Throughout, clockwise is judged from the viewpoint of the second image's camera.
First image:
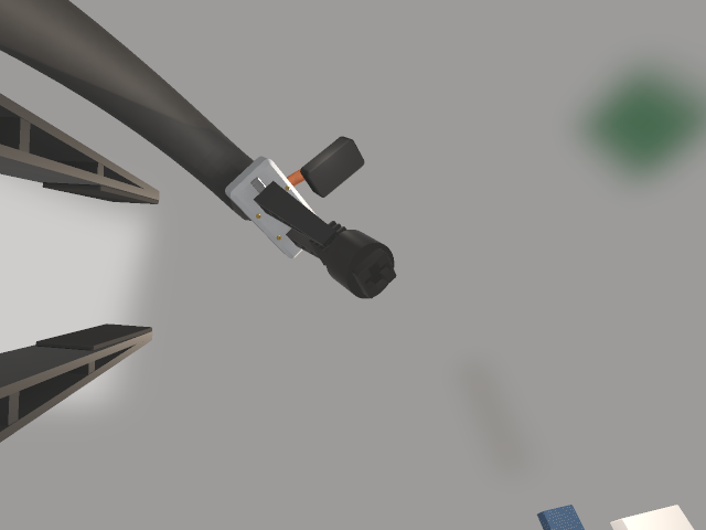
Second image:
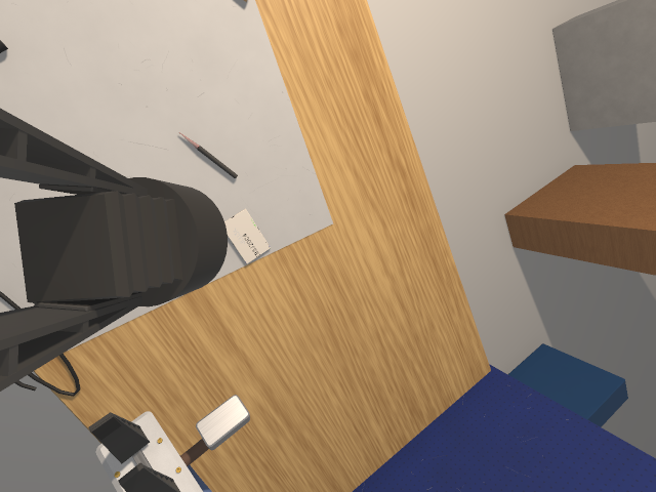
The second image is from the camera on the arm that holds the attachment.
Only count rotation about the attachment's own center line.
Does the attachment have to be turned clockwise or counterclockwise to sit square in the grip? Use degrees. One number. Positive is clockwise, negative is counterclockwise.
8.2

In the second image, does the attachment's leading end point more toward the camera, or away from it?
away

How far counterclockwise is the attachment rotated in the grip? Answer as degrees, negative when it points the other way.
8.2
